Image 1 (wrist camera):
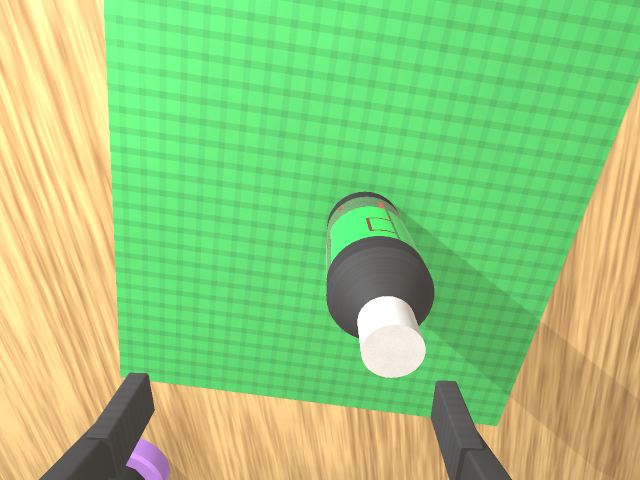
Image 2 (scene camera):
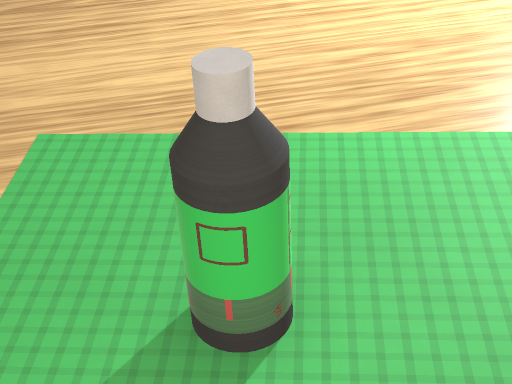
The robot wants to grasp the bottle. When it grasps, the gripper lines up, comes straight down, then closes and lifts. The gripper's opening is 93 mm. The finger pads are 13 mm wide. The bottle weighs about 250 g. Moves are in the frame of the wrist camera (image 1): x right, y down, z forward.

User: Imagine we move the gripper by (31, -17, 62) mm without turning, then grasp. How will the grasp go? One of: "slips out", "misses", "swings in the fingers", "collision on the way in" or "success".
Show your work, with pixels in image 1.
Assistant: Open fingertips: (269, 308) and (461, 312)
Their height above the table: 137 mm
Way in: clear.
The fingers overlap it by 24 mm from their tips.
Width at the pads: 29 mm
Once gripped, the pads press on it head-on.
Weight: about 250 g
Center of mass: (371, 261), 7 mm horizontally from the middle of where it's gripped
The pads can hold that.
Answer: success

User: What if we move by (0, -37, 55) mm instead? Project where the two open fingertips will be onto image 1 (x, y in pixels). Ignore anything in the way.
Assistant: (201, 269) and (399, 273)

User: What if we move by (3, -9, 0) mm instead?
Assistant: (161, 365) and (441, 373)

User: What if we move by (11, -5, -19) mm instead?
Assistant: (164, 400) and (490, 409)
